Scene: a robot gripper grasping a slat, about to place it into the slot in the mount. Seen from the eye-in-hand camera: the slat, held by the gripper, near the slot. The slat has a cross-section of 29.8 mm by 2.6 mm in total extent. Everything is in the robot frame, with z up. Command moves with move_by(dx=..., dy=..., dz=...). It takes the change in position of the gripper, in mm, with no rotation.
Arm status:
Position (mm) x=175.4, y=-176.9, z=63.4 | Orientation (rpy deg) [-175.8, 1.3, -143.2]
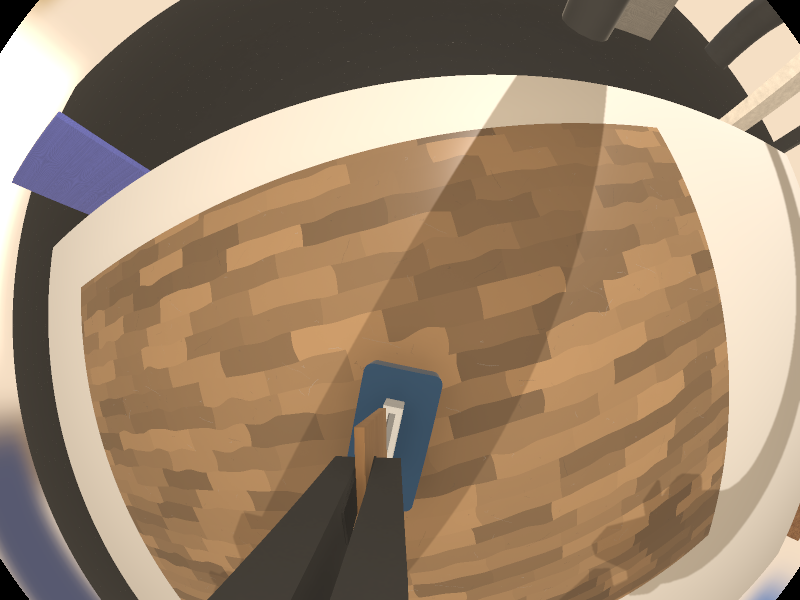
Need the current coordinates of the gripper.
x=175.4, y=-176.9, z=63.4
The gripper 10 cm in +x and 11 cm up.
move_by(dx=100.0, dy=0.0, dz=110.0)
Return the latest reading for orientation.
[-175.8, 1.3, -143.2]
